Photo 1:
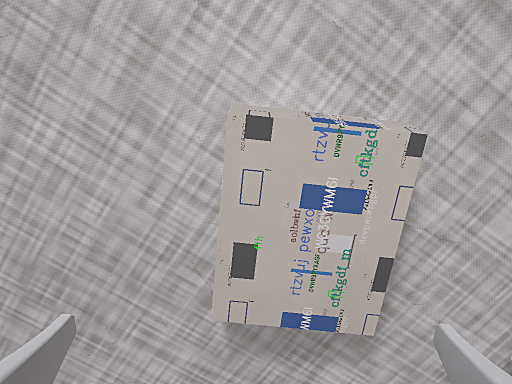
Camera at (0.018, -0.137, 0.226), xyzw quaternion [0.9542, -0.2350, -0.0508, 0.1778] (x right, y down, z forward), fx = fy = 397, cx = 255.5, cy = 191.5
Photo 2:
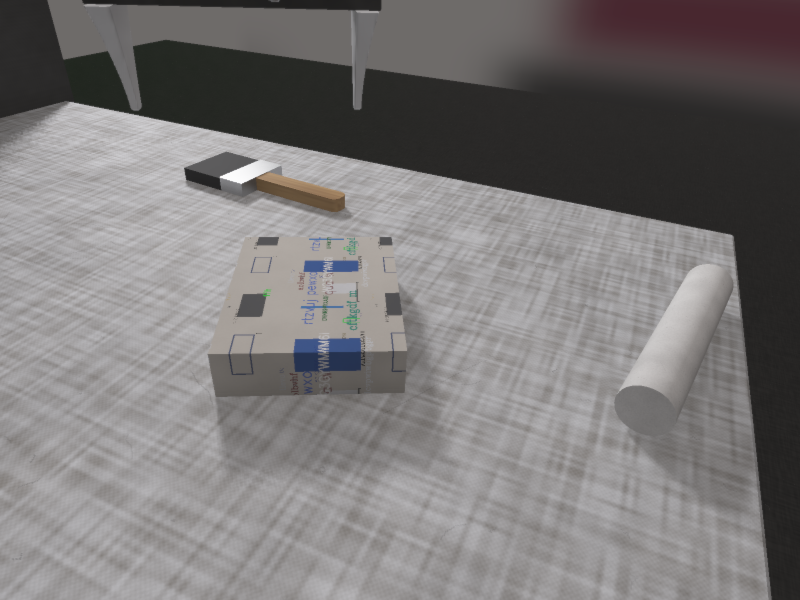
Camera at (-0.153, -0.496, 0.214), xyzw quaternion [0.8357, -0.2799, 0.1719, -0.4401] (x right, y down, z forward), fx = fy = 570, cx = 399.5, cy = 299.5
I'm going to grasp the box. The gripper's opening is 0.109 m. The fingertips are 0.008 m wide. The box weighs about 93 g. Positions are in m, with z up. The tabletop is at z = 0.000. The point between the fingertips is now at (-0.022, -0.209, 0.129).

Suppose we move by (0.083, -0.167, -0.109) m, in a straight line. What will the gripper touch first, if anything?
The rod
